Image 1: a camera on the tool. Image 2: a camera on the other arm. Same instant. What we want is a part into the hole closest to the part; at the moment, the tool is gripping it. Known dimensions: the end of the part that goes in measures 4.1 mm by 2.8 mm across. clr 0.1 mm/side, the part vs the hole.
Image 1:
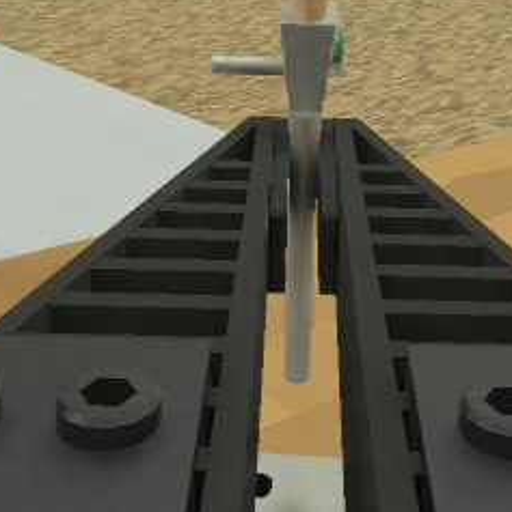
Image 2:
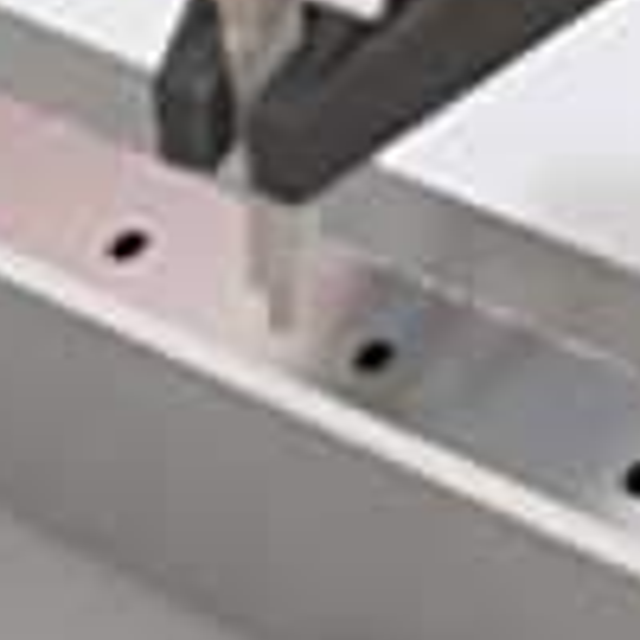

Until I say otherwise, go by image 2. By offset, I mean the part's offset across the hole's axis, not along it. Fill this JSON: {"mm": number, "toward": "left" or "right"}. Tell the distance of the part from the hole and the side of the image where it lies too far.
{"mm": 6.9, "toward": "left"}

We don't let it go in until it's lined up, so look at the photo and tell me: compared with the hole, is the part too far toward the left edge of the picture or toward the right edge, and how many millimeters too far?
Toward the left edge, 6.9 mm

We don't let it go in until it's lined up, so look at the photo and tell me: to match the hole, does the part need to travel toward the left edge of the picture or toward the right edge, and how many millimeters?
Toward the right edge, 6.9 mm

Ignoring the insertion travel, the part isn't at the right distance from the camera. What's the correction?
Move it farther from the camera.
